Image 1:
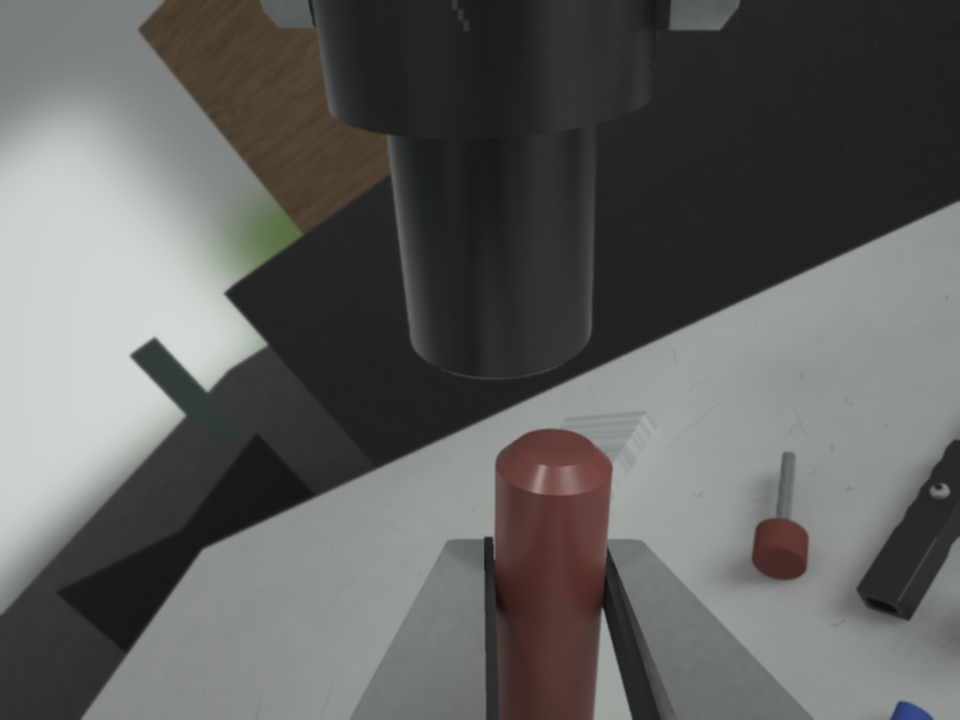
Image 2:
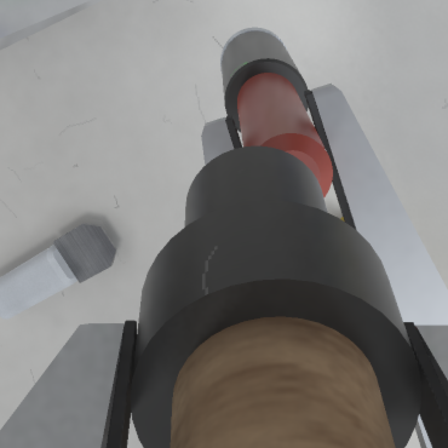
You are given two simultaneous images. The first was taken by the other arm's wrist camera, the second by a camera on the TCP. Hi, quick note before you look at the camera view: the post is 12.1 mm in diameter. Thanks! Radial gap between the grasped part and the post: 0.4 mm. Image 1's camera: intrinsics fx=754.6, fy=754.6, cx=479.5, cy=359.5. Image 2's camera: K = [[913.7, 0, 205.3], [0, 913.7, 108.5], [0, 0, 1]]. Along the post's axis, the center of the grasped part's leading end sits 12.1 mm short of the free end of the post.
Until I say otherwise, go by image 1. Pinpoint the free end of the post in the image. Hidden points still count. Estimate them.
[554, 446]

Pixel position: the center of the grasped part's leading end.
[500, 330]

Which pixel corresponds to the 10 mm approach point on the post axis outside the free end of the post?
[558, 356]

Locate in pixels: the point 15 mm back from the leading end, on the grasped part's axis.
[494, 182]

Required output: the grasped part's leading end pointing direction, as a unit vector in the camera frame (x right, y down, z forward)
[0.05, 0.84, 0.53]

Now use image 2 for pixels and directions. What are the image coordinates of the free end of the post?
[291, 178]

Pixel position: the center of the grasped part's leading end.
[254, 207]

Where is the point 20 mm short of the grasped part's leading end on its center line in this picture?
[264, 297]

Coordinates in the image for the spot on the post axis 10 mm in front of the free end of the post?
[298, 199]

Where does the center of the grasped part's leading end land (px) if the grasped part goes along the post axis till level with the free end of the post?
[250, 180]

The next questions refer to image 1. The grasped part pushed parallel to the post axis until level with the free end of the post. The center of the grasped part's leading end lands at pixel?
[499, 440]

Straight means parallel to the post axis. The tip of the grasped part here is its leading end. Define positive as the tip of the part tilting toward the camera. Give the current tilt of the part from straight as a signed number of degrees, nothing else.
-10

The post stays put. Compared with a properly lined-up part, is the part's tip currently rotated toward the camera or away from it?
The tip is rotated 10° away from the camera.

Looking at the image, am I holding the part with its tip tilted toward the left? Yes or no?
No

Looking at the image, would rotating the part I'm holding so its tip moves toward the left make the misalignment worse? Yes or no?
No

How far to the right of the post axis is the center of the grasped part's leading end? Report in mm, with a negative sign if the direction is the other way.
-5.7

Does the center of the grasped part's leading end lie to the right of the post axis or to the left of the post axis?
left

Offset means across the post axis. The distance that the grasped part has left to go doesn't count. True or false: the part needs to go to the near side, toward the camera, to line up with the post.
True
